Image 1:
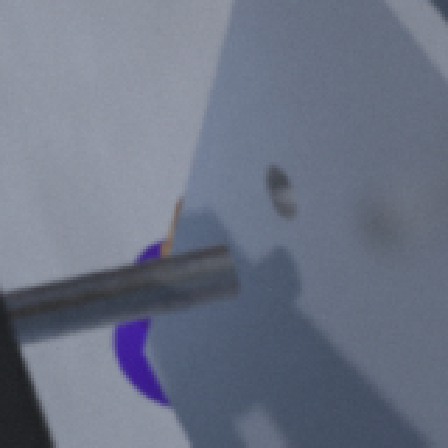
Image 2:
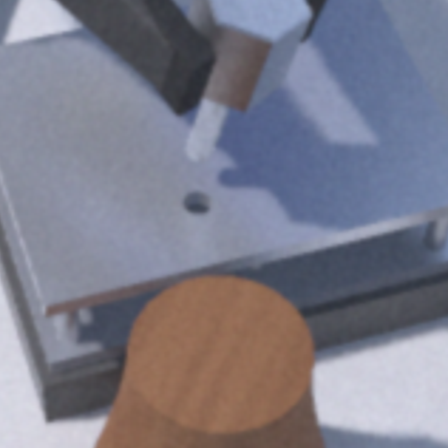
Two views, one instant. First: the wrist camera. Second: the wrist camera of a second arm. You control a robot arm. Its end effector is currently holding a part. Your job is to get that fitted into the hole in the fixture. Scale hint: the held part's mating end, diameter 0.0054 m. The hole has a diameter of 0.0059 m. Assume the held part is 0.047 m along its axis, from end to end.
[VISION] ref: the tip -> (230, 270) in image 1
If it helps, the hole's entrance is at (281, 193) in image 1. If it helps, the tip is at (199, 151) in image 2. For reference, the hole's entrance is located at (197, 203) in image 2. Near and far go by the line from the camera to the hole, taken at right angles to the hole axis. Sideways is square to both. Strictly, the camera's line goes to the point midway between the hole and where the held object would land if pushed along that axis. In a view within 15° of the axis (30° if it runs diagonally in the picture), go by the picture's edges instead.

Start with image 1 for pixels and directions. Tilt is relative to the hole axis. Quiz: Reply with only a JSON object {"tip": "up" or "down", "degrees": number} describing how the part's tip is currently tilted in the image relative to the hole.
{"tip": "down", "degrees": 4}
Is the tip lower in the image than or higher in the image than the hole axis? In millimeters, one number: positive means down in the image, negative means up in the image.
5.8
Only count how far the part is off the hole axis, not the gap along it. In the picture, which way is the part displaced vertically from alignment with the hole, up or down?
Down
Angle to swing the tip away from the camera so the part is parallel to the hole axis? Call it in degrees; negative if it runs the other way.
11
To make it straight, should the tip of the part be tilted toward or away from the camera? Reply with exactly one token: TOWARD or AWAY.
AWAY
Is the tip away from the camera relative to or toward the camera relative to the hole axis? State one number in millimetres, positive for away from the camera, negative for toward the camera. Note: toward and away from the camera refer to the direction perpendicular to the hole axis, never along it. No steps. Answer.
-0.9
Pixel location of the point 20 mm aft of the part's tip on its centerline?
(42, 312)
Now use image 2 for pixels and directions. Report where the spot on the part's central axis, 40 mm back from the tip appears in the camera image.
(247, 20)
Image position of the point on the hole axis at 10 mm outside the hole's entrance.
(199, 170)
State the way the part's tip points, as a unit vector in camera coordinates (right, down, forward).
[-0.21, 0.44, 0.87]
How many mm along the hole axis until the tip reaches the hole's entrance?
8.9 mm
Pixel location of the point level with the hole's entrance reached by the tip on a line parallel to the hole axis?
(198, 180)
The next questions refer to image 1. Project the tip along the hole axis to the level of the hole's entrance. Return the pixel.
(305, 247)
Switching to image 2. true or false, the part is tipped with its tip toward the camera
false
